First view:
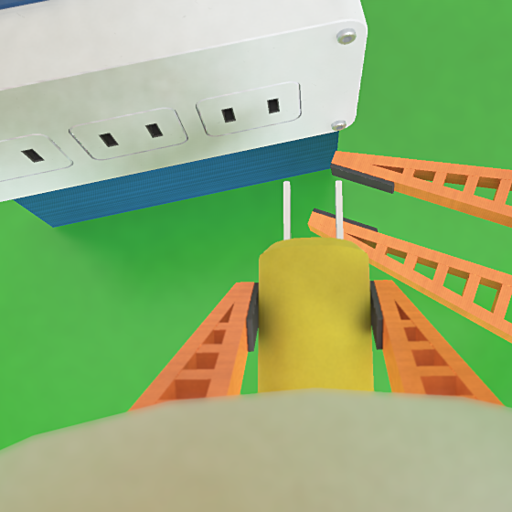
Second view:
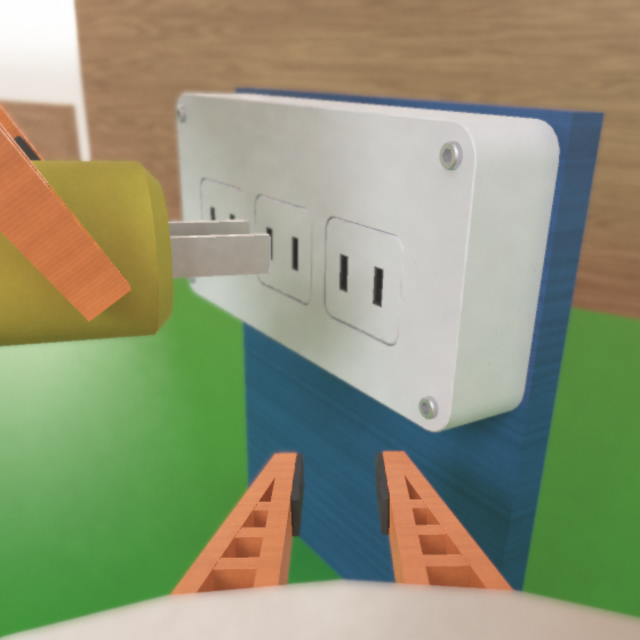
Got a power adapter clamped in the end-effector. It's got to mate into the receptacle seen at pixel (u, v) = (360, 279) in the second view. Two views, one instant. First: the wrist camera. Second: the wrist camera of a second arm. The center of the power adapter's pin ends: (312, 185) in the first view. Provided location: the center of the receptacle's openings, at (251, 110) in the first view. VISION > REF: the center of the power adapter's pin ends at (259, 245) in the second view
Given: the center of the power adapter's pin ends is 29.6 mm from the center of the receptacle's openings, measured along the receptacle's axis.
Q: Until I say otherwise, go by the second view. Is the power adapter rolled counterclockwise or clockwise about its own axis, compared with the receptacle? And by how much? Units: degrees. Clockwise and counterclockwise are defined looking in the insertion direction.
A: 0.0°
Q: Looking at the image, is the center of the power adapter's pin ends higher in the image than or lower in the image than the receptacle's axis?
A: Higher
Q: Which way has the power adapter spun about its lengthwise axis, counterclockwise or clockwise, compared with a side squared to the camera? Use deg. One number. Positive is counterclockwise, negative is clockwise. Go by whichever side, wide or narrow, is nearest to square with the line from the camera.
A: -12.1
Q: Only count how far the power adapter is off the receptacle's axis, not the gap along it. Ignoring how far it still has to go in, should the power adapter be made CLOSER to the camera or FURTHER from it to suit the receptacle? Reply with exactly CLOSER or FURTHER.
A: FURTHER
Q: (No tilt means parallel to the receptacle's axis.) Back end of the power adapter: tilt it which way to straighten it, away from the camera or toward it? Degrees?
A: Toward the camera, 11.2°
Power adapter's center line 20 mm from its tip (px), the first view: (313, 262)
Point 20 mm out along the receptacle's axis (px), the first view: (265, 176)
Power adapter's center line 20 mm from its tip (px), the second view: (141, 249)
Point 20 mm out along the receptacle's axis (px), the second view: (278, 291)
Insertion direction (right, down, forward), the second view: [0.83, -0.22, 0.50]
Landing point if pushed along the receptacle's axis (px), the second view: (395, 230)
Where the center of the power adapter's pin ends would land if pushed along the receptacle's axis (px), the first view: (287, 80)
